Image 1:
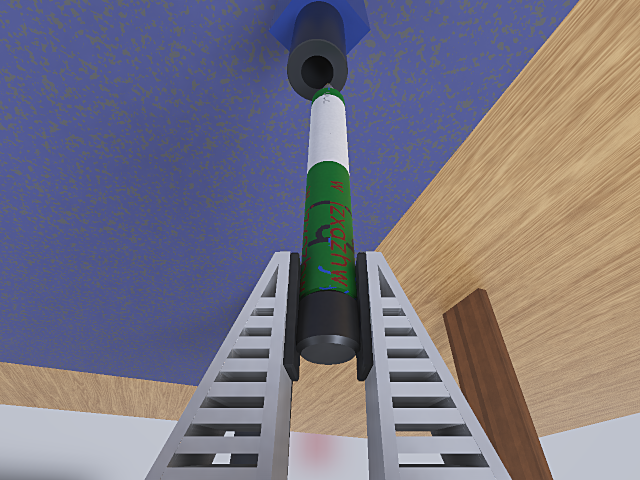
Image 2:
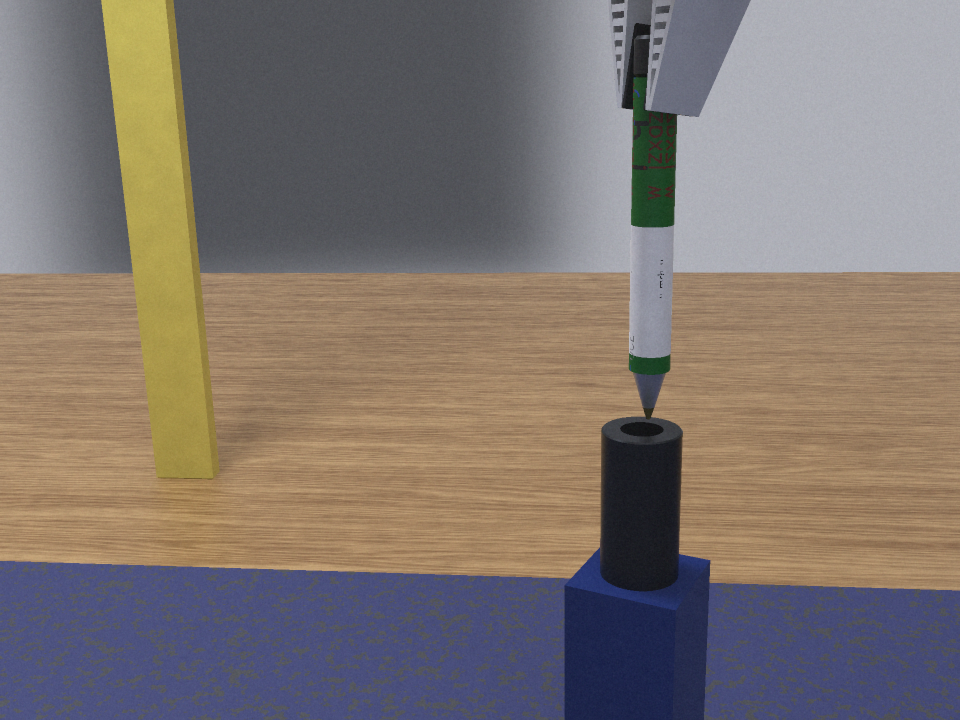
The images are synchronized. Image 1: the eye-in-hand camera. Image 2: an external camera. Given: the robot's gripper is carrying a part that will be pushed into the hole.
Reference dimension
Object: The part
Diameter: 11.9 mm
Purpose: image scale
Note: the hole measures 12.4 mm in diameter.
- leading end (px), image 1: [328, 84]
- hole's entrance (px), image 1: [317, 72]
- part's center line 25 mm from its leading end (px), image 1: [328, 118]
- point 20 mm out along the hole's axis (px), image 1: [316, 98]
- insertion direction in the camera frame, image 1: [0.00, -0.76, 0.65]
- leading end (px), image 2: [648, 418]
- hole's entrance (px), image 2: [641, 429]
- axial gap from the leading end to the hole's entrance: 1 mm
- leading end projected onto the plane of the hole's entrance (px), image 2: [648, 423]
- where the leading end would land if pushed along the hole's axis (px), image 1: [328, 83]

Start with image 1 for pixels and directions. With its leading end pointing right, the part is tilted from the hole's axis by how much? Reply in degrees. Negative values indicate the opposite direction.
0

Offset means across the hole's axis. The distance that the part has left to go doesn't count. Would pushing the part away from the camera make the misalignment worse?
Yes

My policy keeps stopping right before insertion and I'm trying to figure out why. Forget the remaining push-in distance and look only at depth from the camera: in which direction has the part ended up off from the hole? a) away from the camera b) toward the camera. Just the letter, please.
a
